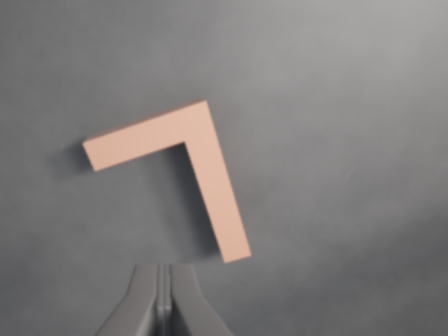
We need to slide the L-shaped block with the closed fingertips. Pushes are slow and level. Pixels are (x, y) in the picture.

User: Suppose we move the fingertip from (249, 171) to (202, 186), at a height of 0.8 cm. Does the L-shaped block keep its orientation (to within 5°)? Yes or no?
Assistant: No

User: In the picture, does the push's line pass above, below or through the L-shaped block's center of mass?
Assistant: Below it

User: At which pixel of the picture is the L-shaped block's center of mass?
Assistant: (187, 168)

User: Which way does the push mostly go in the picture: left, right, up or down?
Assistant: left
